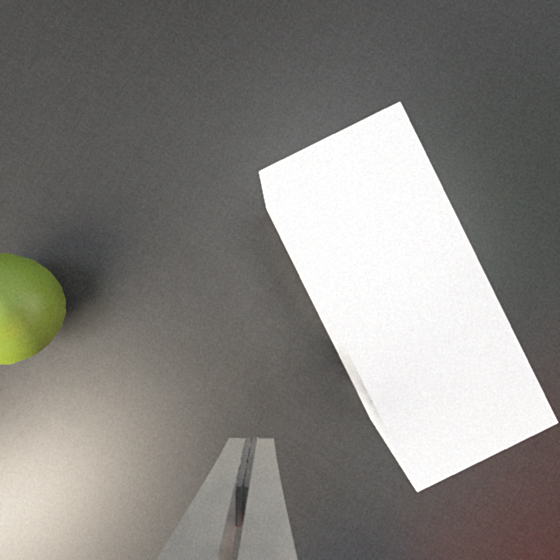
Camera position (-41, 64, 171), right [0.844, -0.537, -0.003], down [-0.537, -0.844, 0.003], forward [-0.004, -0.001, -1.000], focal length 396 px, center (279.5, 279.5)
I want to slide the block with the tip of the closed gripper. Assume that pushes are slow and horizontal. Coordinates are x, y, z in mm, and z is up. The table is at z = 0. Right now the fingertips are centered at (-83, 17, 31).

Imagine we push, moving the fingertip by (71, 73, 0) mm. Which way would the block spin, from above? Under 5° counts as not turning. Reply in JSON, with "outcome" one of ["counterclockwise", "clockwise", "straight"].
{"outcome": "clockwise"}

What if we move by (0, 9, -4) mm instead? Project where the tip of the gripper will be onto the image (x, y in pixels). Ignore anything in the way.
(239, 426)
